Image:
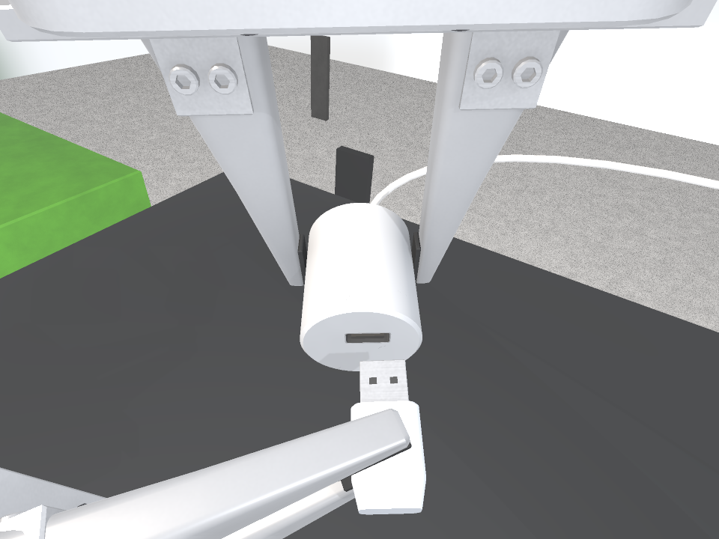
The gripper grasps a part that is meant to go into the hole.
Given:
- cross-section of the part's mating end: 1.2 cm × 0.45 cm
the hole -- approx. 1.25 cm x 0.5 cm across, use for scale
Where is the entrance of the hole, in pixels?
(367, 338)

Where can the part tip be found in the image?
(382, 363)

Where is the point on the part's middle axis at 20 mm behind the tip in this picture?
(386, 441)

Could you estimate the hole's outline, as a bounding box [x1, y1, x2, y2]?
[345, 332, 390, 343]

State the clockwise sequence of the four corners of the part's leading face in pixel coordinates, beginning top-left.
(359, 360), (405, 359), (404, 366), (360, 367)

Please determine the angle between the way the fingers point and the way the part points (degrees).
69

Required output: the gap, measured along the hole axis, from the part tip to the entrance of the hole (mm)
9.7

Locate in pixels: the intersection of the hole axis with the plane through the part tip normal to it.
(368, 368)

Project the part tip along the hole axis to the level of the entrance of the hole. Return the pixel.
(380, 332)

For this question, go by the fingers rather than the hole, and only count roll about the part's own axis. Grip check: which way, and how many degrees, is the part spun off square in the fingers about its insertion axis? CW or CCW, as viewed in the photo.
CW 4°

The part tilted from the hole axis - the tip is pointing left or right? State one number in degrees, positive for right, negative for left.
0

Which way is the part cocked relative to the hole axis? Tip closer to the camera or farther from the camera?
Closer

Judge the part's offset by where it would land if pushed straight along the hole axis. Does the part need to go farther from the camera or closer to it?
Farther from the camera, by 2.8 mm.

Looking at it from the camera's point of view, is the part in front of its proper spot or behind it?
front
